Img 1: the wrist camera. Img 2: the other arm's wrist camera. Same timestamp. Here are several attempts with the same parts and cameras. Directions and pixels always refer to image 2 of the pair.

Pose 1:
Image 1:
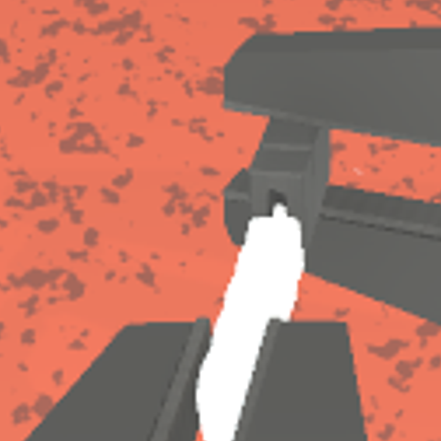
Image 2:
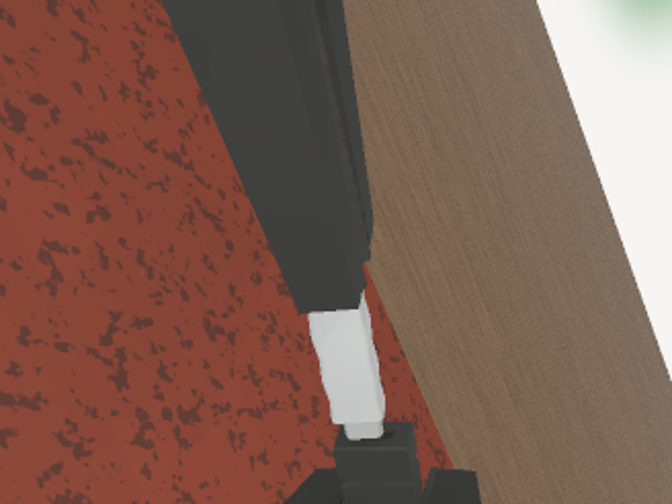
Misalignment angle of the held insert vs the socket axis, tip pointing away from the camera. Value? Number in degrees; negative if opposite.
1.3

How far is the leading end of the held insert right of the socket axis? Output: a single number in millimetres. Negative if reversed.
-1.2

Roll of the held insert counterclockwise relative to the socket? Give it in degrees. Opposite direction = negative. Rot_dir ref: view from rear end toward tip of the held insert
4.3
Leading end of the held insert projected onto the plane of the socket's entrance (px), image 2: [365, 437]

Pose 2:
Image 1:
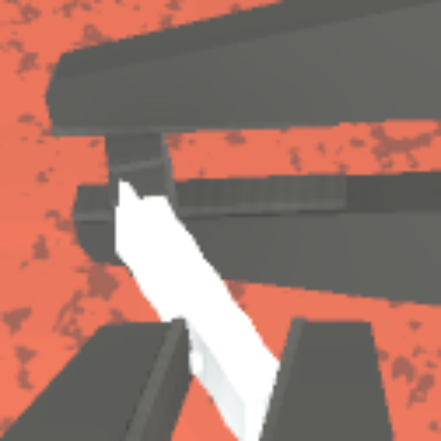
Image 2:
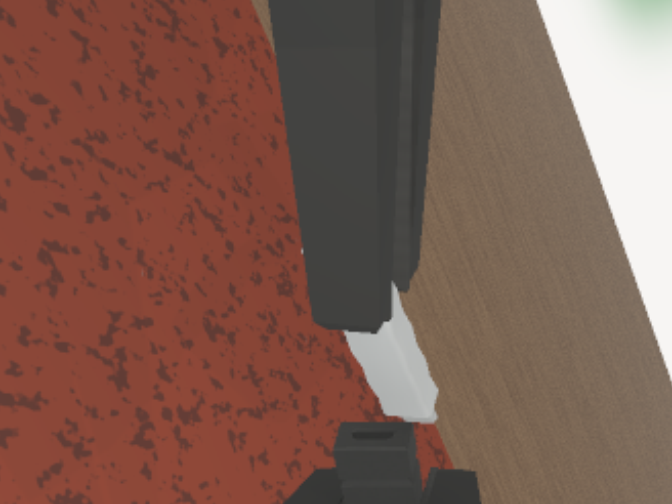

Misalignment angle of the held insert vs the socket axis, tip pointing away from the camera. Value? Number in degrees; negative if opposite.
15.5

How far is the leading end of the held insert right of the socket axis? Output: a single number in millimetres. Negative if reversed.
6.9

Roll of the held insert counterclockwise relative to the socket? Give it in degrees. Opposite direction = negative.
-10.2
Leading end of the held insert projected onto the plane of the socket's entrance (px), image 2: [420, 427]

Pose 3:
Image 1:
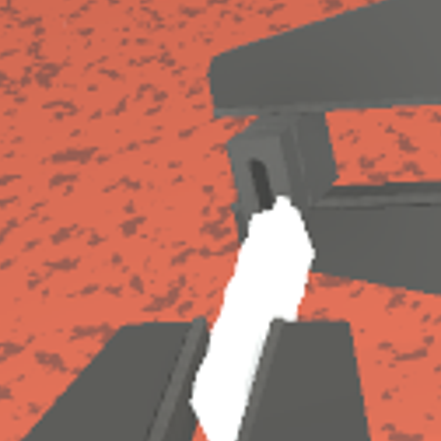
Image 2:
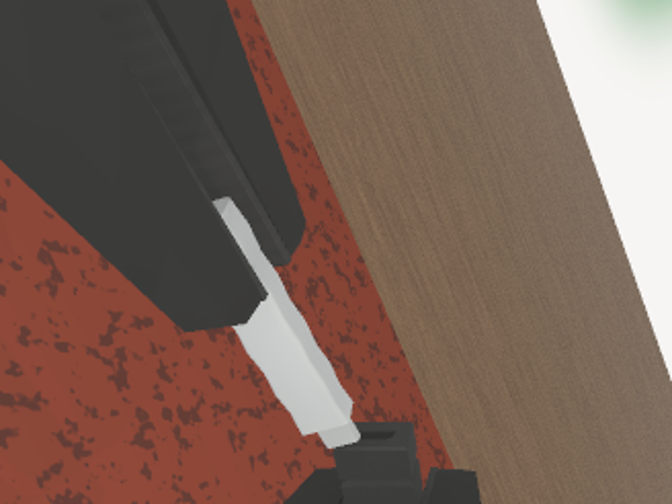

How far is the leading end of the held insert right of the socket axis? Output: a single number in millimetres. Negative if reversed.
-4.3

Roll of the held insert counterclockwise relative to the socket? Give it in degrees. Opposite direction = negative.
2.9
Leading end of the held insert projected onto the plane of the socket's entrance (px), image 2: [344, 447]

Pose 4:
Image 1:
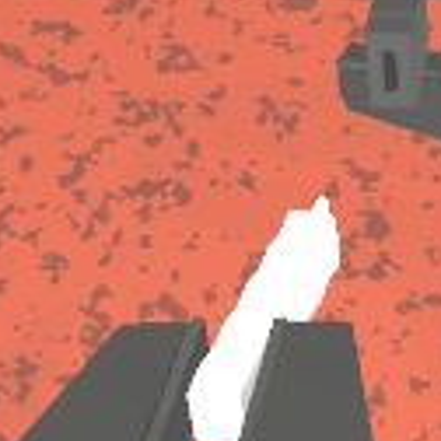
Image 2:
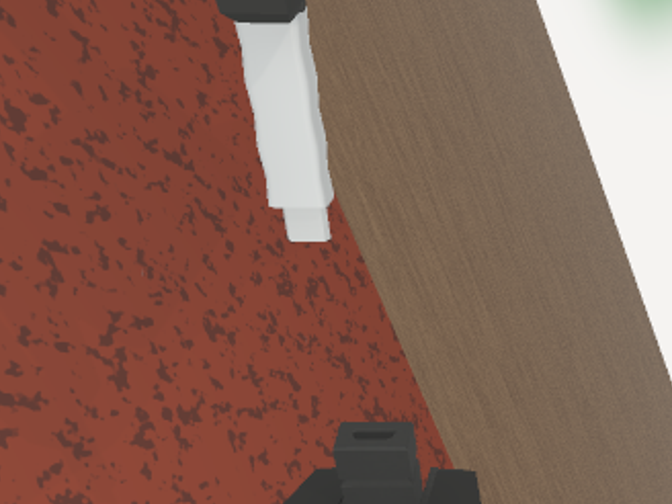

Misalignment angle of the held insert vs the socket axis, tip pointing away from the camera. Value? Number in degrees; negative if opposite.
-7.4

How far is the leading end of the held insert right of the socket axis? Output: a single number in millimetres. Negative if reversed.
-3.1

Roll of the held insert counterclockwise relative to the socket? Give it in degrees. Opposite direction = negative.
0.0
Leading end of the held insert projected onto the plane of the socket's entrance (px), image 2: [346, 412]
